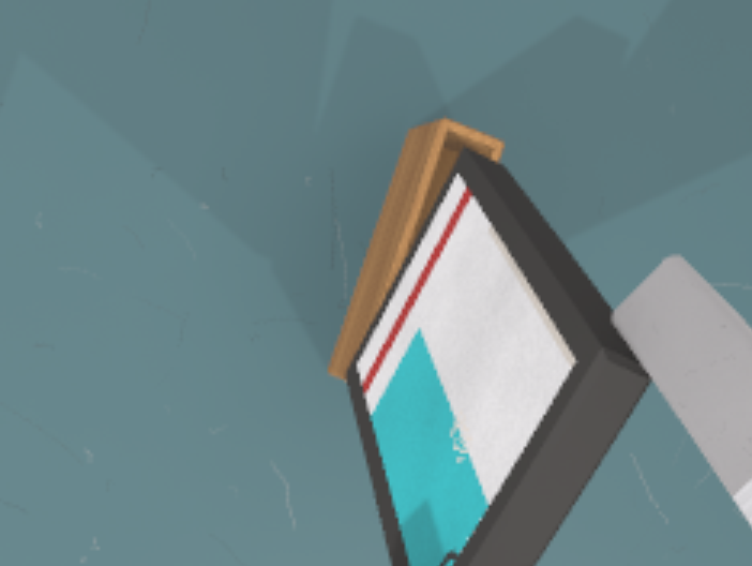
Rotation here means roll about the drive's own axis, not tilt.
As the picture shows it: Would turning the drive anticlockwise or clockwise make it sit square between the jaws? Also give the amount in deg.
16° clockwise
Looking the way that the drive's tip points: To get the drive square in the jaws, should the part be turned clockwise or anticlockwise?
clockwise
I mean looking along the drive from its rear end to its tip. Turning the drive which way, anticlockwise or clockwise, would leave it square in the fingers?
clockwise
